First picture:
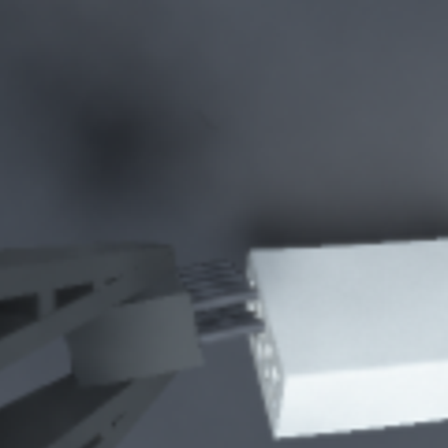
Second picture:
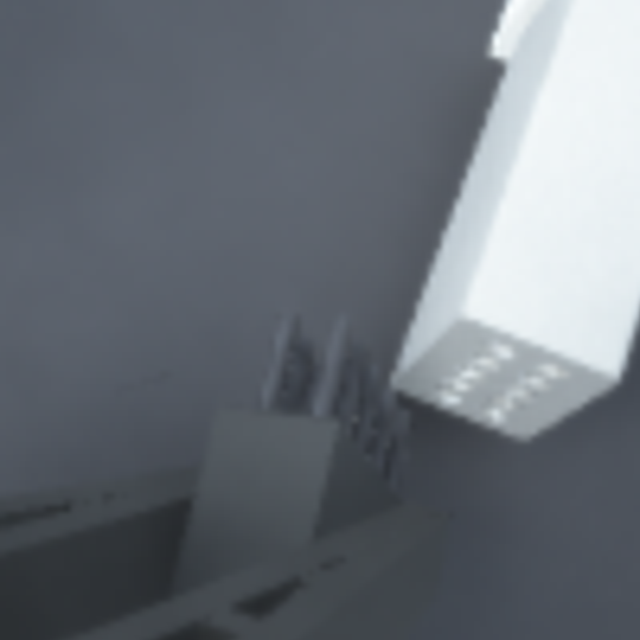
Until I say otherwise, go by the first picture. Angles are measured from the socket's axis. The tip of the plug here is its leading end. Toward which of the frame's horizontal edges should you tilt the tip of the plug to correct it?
Toward the bottom edge
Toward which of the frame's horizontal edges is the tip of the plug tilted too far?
Toward the top edge
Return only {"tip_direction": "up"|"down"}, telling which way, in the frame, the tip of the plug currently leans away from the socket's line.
{"tip_direction": "up"}
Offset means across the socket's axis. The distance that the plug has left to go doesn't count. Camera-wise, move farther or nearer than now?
Farther
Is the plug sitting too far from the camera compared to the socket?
No
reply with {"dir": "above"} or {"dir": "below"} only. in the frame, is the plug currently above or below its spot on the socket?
{"dir": "above"}
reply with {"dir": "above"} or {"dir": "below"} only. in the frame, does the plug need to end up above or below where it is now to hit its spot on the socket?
{"dir": "below"}
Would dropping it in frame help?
Yes
